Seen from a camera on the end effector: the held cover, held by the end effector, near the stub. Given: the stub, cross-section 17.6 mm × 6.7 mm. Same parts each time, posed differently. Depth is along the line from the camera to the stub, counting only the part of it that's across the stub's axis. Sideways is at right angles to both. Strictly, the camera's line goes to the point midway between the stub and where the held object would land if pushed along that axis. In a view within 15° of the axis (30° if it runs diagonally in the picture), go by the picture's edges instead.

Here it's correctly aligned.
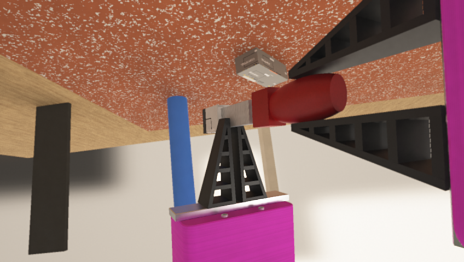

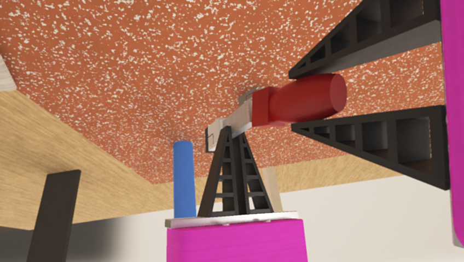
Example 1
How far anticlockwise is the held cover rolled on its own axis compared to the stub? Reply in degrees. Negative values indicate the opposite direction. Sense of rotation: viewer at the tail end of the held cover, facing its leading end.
+2
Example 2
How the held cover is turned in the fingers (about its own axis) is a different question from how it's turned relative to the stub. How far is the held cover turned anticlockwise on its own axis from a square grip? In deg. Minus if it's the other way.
-5
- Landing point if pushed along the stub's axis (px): (253, 115)
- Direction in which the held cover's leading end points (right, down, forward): [-0.46, 0.03, 0.89]
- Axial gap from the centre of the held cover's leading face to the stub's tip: 10 mm

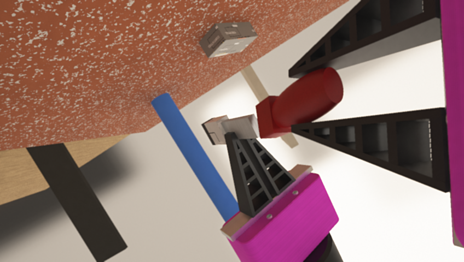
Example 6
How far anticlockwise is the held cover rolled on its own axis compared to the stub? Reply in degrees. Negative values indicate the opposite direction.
-28
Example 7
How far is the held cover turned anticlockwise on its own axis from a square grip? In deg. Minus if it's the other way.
+1
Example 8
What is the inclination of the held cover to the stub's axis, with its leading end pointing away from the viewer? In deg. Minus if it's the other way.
+5
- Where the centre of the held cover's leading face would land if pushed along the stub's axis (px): (256, 123)
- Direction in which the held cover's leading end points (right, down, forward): [-0.35, 0.21, 0.91]
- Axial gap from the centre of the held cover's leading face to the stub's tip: 12 mm

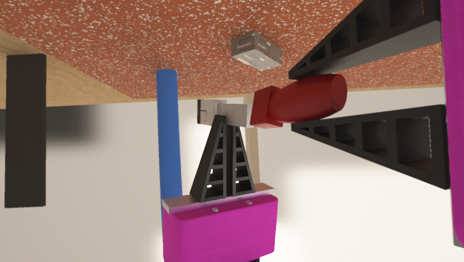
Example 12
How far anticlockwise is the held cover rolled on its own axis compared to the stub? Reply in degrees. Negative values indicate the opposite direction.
-14
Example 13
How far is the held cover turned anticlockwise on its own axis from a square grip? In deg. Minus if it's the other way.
-14
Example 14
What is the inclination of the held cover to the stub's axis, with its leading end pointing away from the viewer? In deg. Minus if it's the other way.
+4
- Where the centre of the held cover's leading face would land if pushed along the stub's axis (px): (249, 109)
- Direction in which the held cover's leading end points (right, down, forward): [-0.46, 0.03, 0.89]
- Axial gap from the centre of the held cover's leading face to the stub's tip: 13 mm

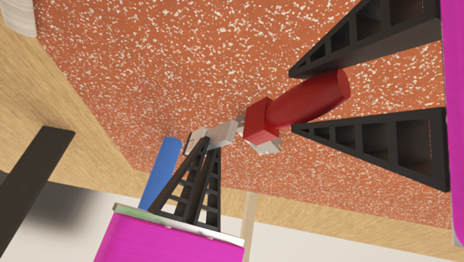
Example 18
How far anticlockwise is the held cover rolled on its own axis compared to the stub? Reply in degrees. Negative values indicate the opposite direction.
+2
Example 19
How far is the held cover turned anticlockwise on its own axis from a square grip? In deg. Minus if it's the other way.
-26
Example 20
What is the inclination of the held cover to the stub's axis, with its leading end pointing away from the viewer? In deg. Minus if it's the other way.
-11
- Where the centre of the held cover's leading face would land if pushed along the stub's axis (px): (232, 133)
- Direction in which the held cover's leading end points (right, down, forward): [-0.62, 0.29, 0.73]
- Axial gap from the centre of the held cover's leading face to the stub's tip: 26 mm

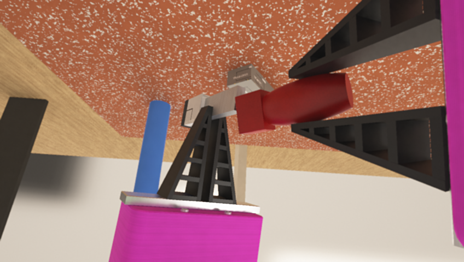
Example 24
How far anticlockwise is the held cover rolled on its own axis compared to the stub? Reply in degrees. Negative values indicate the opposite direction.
+14
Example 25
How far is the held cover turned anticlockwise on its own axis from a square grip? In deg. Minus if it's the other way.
-1
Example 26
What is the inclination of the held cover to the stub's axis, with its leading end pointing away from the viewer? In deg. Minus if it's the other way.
-20
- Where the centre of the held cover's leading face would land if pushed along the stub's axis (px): (239, 116)
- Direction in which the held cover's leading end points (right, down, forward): [-0.78, 0.15, 0.61]
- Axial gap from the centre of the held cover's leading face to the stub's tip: 4 mm
